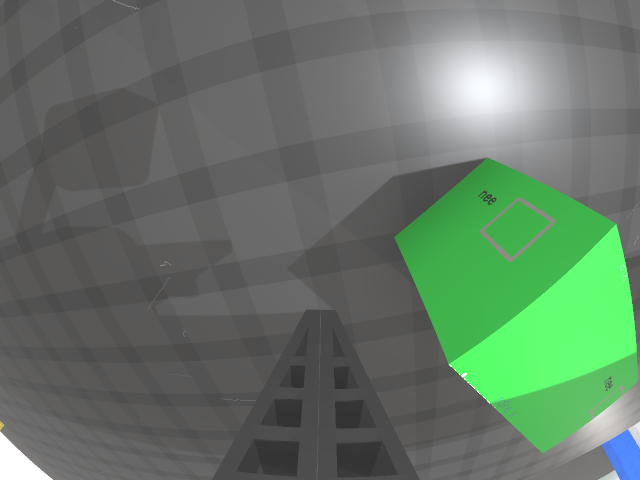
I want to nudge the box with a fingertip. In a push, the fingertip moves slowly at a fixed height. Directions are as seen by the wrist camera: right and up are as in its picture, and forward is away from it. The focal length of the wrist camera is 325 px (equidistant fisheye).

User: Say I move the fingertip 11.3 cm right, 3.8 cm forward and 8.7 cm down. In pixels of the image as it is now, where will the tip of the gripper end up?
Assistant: (535, 443)

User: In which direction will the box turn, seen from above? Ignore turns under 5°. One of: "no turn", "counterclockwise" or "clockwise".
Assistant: no turn
